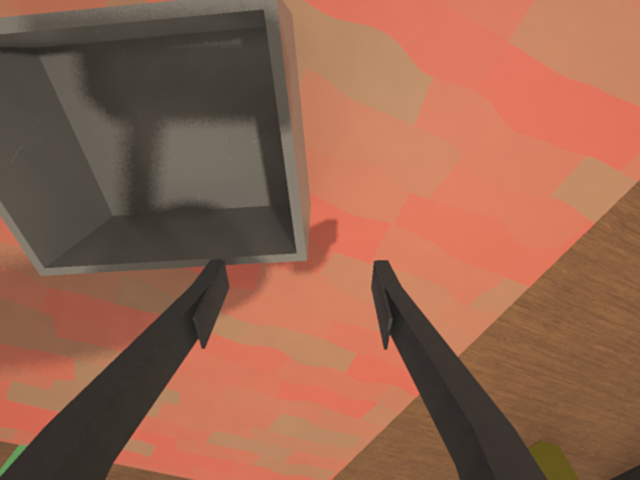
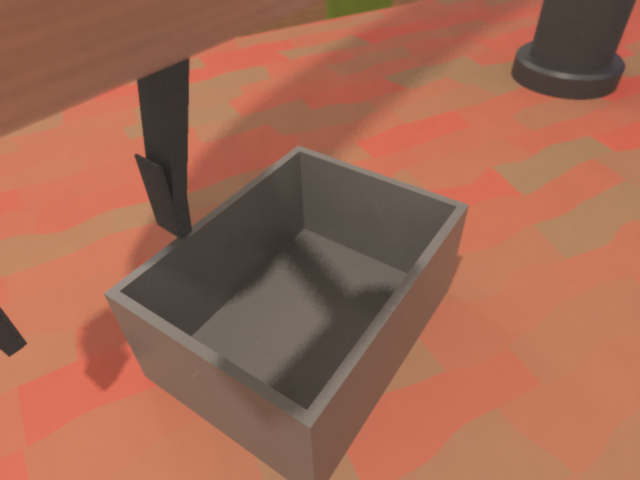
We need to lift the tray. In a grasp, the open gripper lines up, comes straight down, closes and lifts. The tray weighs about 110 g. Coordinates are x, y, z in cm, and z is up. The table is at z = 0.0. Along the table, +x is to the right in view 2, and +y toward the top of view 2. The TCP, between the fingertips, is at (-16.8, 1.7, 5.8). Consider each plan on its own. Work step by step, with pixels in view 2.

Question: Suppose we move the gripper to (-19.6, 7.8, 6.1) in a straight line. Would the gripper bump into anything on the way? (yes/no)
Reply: Path of the gripper's tip: (100, 277) to (83, 179)
Height above the table: 5.8 cm to 6.1 cm
Nothing is in the way.
Answer: no

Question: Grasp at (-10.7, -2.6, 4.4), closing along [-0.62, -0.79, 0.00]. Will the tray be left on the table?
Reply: Open fingertips: (178, 479) and (316, 334)
Their height above the table: 4.4 cm
Way in: clear.
The fingers overlap it by 1.2 cm from their tips.
Width at the pads: 0.4 cm
Once gripped, the pads press on it head-on.
Weight: about 110 g
Center of mass: (305, 300), 6.3 cm horizontally from the middle of where it's gripped
The pads can hold that.
Answer: No

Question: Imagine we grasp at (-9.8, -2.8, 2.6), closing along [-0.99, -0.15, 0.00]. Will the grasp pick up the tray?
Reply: Open fingertips: (194, 447) and (376, 419)
Their height above the table: 2.6 cm
Way in: clear.
The fingers overlap it by 3.0 cm from their tips.
They meet a corner or a slope.
That's too steep for friction to hold.
Answer: No

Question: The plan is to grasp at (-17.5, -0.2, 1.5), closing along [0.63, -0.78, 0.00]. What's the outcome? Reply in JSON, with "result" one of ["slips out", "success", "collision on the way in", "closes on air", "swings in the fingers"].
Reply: Open fingertips: (76, 335) and (134, 444)
Their height above the table: 1.5 cm
Way in: clear.
Between the pads: nothing. They close 0.8 cm to the side of it.
Answer: {"result": "closes on air"}

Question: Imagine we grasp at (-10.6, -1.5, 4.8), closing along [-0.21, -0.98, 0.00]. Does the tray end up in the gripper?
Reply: Open fingertips: (225, 457) and (284, 293)
Their height above the table: 4.8 cm
Way in: clear.
The fingers overlap it by 0.8 cm from their tips.
Width at the pads: 0.9 cm
Once gripped, the pads press on it head-on.
Weight: about 110 g
Center of mass: (305, 300), 6.2 cm horizontally from the middle of where it's gripped
The pads can hold that.
Answer: Yes.
